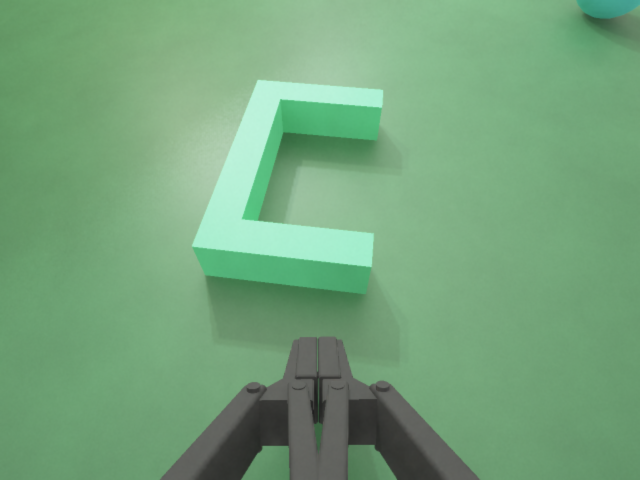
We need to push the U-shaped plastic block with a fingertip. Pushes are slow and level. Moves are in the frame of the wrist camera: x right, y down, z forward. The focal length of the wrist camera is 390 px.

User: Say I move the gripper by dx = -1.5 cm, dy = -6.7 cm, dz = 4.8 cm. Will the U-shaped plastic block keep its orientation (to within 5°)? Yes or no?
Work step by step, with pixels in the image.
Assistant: The push goes from (317, 357) to (291, 213).
In the image, it goes mostly up.
The center of mass is at (284, 170).
The push's line passes through the center of mass.
Pushing up, through the center of mass, slides it with almost no turn.
Answer: Yes
